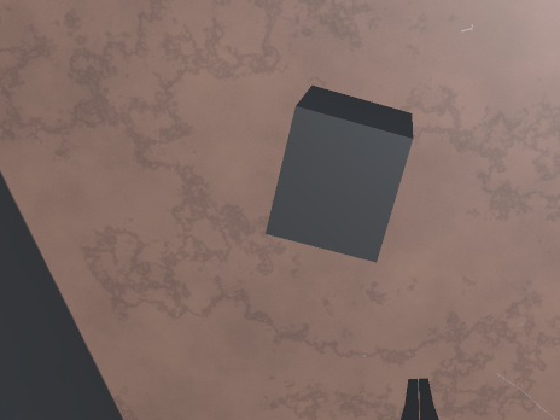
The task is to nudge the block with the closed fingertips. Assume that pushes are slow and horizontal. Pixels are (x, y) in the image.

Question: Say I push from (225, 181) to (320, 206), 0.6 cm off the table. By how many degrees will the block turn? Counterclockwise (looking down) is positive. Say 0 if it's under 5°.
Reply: 33
